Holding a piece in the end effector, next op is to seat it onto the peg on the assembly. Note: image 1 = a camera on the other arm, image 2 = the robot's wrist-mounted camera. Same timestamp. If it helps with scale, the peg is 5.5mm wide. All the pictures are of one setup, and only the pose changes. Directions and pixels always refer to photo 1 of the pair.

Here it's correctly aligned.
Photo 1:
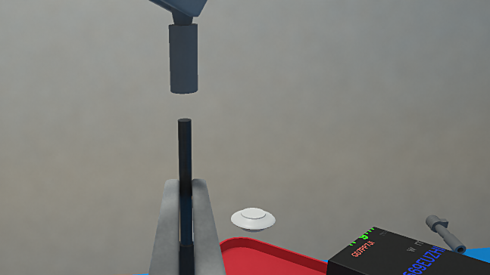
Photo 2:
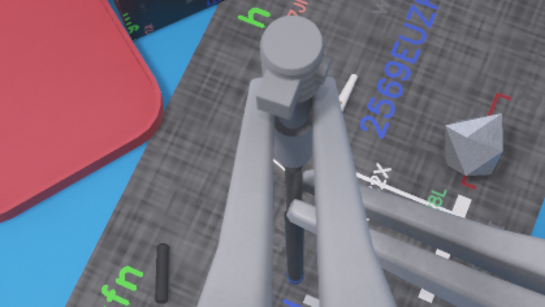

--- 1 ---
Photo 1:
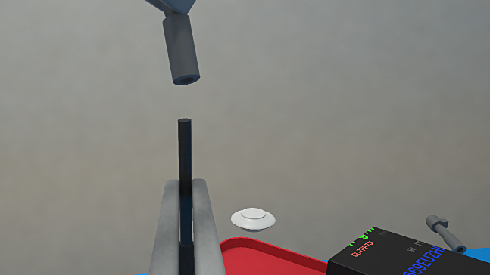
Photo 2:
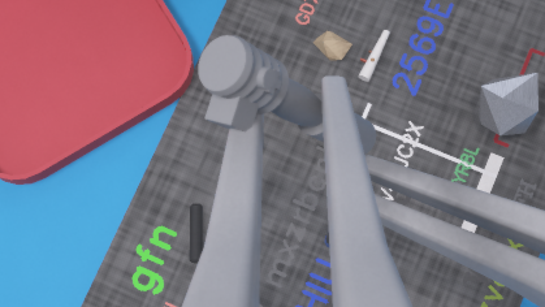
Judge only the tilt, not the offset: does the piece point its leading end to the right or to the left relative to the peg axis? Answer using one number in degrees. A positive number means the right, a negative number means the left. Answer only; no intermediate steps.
9

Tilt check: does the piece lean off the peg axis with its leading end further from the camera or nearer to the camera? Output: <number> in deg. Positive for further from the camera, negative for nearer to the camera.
-29
